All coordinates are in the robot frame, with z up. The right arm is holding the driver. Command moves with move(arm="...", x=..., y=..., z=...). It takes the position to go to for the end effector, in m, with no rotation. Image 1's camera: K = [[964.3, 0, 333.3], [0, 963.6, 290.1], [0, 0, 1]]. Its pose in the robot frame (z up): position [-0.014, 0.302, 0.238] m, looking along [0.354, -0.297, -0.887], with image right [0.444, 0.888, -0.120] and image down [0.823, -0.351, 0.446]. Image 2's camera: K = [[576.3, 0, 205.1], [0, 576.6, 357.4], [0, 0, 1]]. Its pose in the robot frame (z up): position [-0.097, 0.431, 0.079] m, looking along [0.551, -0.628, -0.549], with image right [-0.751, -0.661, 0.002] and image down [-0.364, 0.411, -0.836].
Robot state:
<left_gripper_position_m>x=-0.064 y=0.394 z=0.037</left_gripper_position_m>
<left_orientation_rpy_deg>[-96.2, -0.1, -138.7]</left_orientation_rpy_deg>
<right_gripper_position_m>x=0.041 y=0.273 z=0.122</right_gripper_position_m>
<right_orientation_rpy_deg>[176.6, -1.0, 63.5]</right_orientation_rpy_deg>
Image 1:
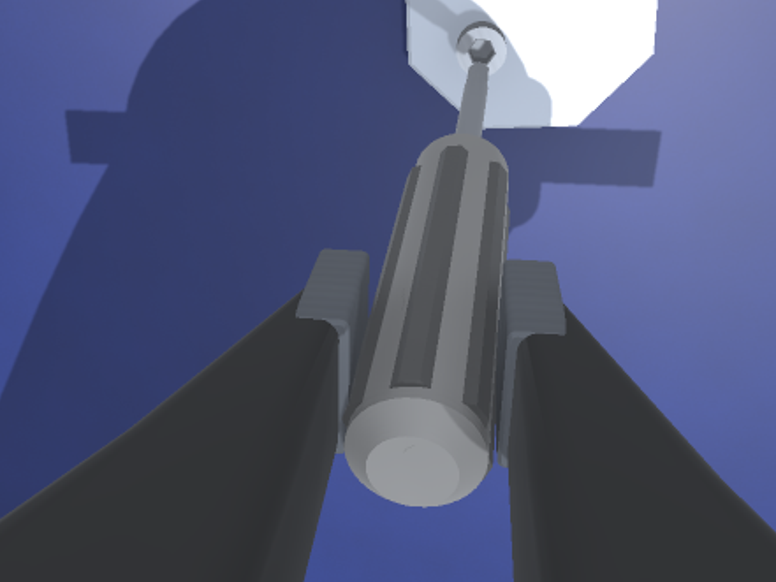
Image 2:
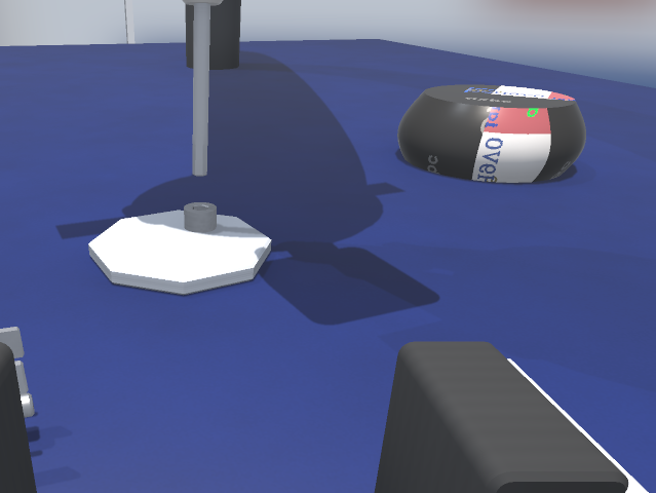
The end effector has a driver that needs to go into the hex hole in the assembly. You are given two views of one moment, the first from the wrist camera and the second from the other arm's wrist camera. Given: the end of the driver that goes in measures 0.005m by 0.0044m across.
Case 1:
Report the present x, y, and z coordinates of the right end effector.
x=0.041 y=0.273 z=0.122
